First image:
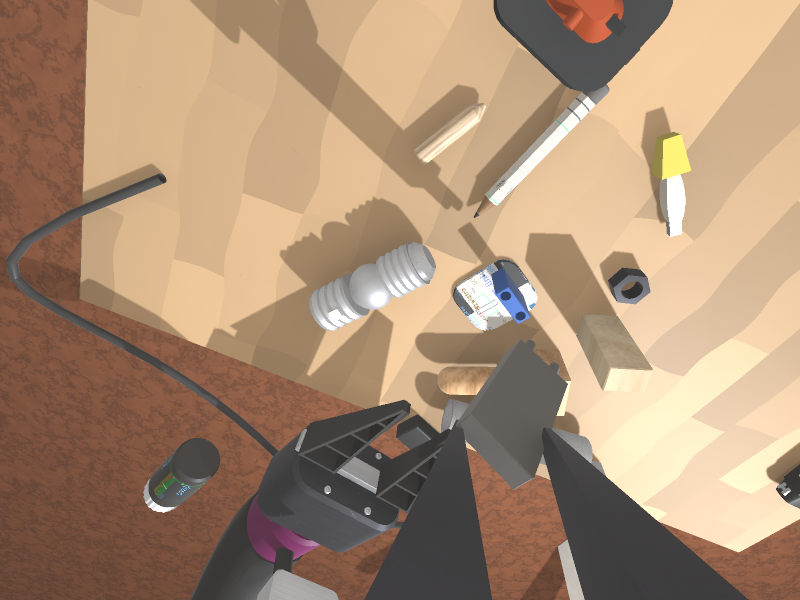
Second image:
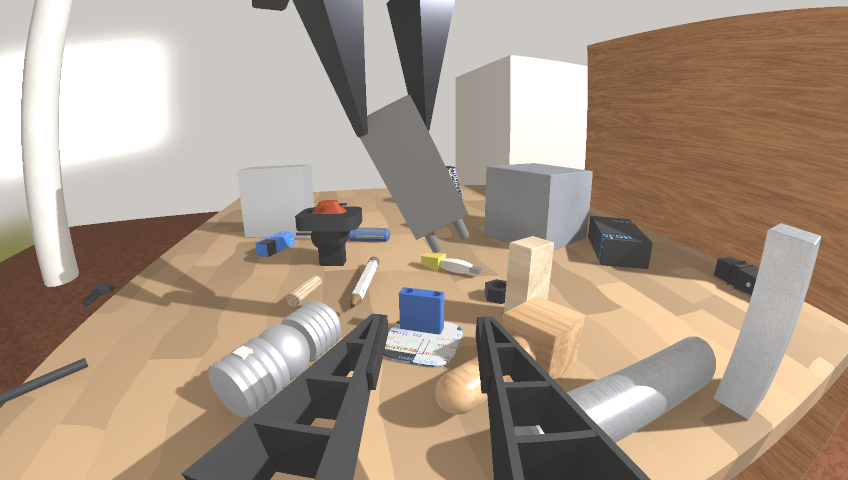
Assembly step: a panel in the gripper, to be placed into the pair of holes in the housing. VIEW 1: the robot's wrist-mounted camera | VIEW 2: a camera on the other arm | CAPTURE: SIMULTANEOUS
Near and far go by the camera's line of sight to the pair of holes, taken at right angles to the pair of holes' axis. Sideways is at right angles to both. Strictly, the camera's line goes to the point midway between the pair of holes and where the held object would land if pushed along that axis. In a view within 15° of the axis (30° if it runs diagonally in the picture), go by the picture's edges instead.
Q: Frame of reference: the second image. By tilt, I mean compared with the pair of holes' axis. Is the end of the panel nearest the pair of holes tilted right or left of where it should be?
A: right
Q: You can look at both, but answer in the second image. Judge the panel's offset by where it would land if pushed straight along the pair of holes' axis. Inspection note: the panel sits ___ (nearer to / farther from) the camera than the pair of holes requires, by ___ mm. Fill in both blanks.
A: Nearer to, 1.3 mm
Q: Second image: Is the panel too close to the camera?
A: Yes.
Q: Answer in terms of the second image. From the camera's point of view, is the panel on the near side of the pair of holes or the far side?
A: The near side.
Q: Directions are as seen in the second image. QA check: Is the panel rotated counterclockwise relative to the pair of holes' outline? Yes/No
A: Yes
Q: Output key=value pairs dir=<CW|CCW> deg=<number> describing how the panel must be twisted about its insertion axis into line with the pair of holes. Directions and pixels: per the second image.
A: dir=CW deg=20
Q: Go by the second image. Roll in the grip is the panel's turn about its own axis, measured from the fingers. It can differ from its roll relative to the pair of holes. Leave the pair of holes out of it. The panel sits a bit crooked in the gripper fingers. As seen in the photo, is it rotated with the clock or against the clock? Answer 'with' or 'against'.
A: with
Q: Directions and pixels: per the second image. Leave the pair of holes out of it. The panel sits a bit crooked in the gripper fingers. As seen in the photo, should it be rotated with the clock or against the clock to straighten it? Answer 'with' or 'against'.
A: against
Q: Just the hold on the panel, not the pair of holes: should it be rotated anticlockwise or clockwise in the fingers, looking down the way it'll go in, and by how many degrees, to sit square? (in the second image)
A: Anticlockwise, 32°
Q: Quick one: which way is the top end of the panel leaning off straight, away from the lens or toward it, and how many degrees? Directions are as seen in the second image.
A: Toward the lens, 10°
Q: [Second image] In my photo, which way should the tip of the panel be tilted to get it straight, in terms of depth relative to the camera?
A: Toward the camera
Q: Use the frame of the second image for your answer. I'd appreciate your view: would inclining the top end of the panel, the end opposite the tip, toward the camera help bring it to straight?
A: No
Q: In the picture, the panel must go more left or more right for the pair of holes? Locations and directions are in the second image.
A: More left
